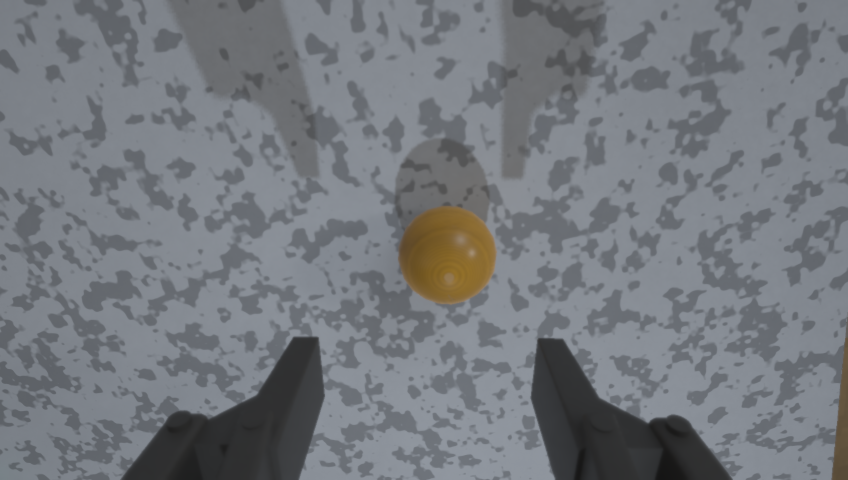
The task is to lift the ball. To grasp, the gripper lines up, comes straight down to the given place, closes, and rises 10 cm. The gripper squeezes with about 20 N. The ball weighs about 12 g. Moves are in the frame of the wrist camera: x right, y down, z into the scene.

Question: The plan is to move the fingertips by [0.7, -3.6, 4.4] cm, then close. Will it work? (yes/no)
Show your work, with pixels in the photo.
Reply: Open fingertips: [366, 239] and [523, 240]
Their height above the table: 0.4 cm
Way in: clear.
The fingers overlap it by 3.0 cm from their tips.
Width at the pads: 3.3 cm
Once gripped, the pads press on it head-on.
Weight: about 12 g
Center of mass: [447, 254], 0.1 cm horizontally from the middle of where it's gripped
The pads can hold that.
Answer: yes

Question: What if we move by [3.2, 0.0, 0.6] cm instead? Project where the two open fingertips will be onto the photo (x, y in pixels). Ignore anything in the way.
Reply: [437, 362] and [639, 363]

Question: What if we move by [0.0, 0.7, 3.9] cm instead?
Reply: [346, 356] and [507, 357]

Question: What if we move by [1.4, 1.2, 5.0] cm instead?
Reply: [385, 362] and [537, 363]

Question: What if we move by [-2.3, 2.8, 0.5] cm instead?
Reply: [247, 458] and [450, 460]
